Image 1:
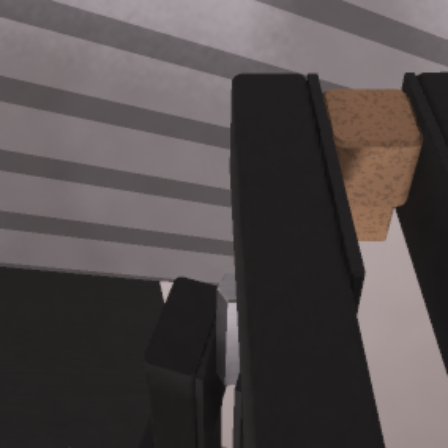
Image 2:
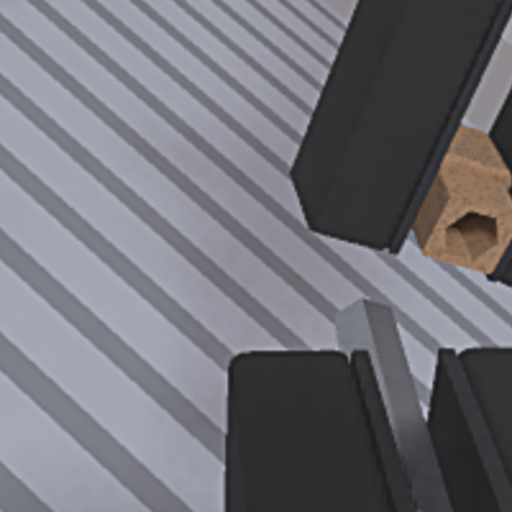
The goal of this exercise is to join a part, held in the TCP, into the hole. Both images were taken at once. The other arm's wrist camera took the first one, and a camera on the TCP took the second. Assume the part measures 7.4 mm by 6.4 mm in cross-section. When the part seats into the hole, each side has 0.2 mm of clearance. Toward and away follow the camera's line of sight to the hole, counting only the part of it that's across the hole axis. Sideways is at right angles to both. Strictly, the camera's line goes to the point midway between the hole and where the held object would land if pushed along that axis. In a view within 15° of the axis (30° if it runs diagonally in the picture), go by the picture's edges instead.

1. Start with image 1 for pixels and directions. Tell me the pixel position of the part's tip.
[235, 286]

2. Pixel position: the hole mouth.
[350, 218]

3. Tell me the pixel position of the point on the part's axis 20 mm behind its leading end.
[233, 338]

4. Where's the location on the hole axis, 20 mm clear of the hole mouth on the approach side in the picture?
[336, 286]

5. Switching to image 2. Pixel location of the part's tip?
[363, 321]

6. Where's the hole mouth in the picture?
[471, 236]

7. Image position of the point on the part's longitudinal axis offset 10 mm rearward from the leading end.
[377, 374]

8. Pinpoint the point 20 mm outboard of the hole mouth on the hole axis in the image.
[511, 319]

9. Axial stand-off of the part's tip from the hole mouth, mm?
24.3 mm

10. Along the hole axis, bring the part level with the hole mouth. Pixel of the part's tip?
[334, 219]

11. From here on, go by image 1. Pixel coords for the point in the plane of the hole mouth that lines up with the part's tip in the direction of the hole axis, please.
[239, 204]

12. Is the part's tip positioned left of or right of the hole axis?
Left

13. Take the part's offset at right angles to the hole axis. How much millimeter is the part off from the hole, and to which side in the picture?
18.8 mm to the left

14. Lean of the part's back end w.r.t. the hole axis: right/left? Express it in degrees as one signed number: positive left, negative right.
0

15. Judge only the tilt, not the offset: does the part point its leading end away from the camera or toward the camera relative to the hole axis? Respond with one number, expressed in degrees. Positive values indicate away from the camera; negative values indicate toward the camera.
-1

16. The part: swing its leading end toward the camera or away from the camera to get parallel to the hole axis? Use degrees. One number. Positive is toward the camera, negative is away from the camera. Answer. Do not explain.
-1
